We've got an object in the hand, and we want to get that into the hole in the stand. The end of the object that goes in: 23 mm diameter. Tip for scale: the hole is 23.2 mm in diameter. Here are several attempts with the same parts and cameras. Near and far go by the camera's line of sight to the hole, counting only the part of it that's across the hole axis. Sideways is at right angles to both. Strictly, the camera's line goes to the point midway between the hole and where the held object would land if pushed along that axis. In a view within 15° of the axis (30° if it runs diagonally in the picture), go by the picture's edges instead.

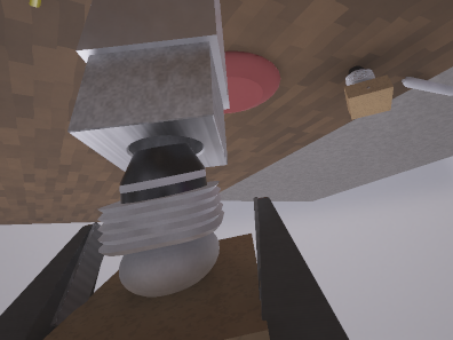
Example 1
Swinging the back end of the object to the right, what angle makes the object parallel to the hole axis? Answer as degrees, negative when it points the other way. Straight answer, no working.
-9

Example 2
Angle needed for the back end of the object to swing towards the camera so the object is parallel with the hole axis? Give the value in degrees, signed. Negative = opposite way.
16

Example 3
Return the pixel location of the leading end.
[161, 148]

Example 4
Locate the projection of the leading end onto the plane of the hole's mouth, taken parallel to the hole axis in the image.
[162, 140]

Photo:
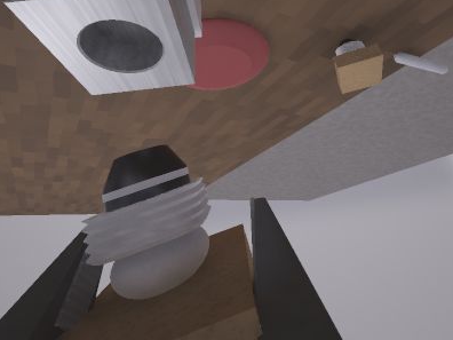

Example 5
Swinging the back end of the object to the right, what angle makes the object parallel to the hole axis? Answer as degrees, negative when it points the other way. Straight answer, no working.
-18

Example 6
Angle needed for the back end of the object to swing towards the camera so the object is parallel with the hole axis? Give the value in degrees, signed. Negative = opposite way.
12

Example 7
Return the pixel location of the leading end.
[141, 152]

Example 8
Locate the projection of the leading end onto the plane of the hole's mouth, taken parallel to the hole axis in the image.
[149, 78]

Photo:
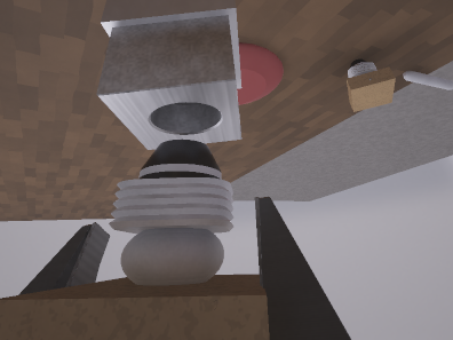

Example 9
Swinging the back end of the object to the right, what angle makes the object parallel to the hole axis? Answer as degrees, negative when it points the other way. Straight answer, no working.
4

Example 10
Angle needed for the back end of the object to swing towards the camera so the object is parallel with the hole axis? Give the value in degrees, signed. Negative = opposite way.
2

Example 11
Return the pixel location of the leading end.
[183, 148]

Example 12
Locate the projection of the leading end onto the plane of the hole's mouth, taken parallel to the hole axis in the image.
[184, 118]

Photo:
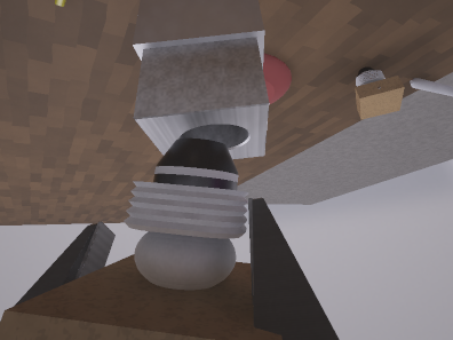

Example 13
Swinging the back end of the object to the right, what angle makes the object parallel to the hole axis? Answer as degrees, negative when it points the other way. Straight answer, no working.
9

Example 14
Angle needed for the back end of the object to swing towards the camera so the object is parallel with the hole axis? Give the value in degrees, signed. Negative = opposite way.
11

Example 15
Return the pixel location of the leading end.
[201, 143]

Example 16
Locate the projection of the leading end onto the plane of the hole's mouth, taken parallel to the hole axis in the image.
[201, 127]

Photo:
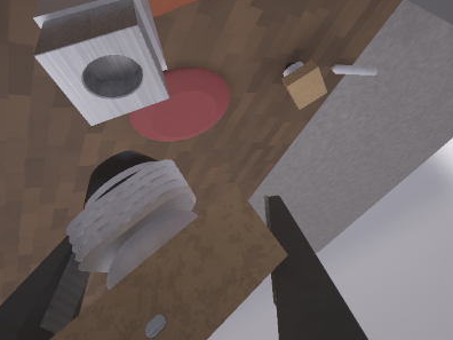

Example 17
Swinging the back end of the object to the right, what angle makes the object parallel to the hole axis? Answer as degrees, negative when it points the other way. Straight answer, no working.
-19

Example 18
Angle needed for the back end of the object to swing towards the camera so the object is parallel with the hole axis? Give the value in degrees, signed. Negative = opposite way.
5

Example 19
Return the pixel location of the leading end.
[116, 167]

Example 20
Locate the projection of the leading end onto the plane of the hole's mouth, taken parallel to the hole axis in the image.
[111, 75]
